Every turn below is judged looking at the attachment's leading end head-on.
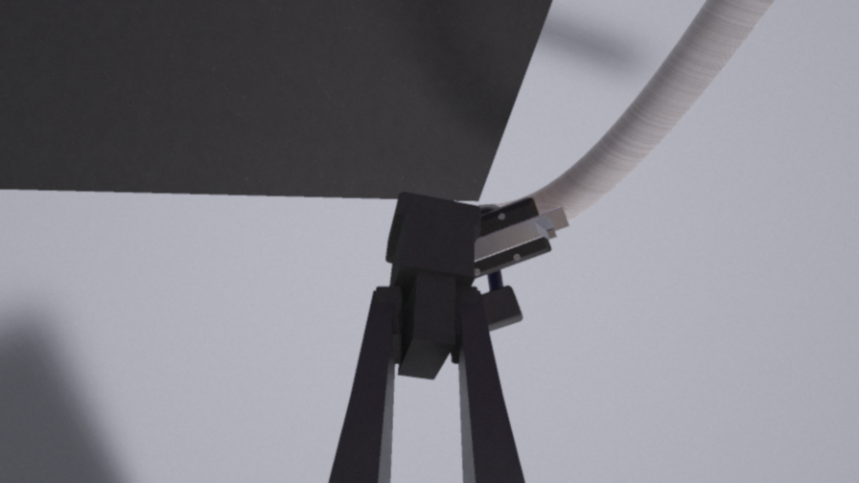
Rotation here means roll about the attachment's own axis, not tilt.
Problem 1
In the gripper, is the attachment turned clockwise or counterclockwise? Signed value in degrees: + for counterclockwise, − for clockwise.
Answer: 12.3
